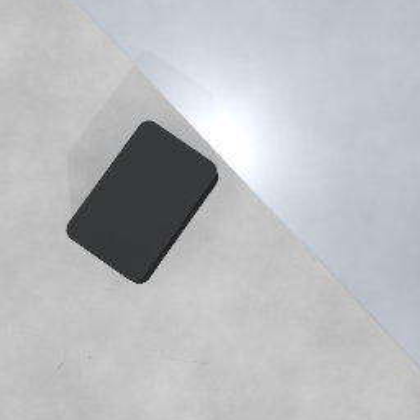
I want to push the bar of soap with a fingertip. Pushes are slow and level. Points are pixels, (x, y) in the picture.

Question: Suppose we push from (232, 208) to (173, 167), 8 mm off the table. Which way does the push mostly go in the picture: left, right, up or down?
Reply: left

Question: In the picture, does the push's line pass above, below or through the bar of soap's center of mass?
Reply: Above it

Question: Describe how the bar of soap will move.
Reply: It slides, and turns counterclockwise by about 30° (seen from above).
